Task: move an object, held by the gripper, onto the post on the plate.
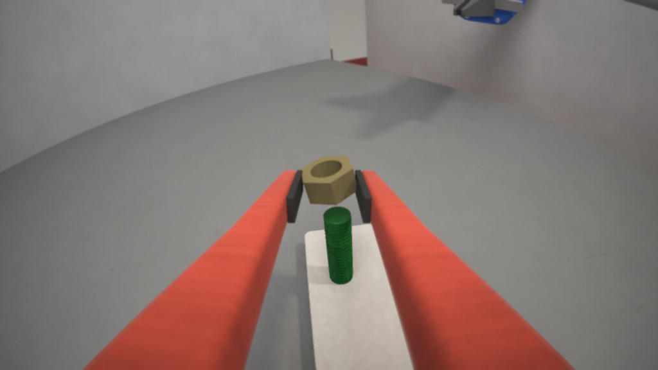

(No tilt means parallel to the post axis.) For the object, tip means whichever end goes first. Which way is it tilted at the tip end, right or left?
right
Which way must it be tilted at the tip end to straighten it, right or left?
left
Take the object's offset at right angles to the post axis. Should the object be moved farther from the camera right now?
No
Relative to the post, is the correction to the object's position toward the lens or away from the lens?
Toward the lens
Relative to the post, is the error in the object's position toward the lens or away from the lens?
Away from the lens
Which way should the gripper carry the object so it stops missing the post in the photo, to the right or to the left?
It should carry it to the right.
